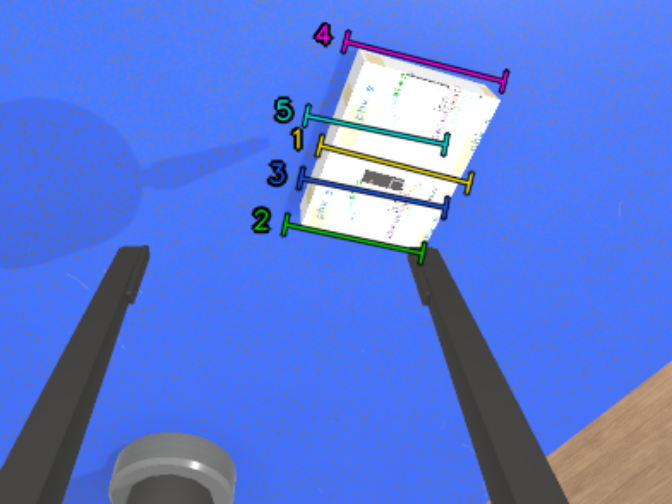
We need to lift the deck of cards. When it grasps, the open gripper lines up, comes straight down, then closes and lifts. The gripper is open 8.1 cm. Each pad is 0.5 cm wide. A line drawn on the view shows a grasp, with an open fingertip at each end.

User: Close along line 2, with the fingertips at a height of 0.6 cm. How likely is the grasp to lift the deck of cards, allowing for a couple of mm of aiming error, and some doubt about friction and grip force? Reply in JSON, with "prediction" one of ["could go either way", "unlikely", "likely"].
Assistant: {"prediction": "unlikely"}
